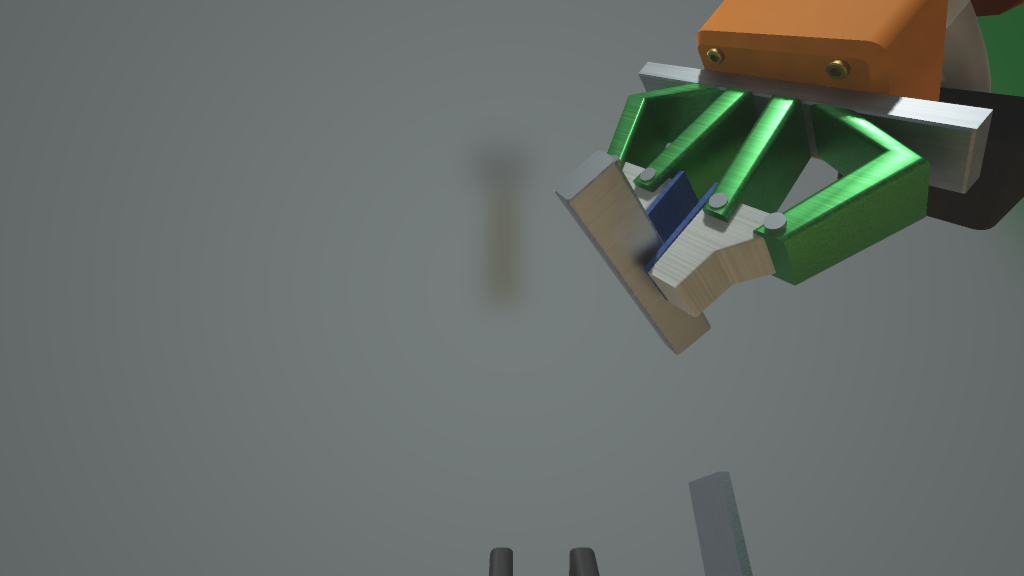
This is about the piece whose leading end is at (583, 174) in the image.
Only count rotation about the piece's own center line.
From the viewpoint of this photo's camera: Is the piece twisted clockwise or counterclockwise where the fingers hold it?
Clockwise
